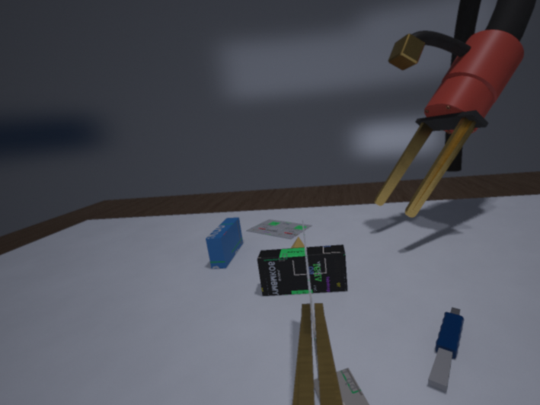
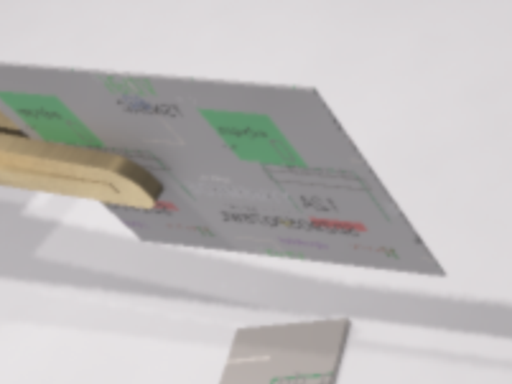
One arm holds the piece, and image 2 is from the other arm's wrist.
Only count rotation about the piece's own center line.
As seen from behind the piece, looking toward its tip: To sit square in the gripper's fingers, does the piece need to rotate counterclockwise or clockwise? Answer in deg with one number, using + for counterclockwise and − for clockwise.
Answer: -2.4

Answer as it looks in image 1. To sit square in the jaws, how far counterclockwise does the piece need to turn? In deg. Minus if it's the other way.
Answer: -2.4
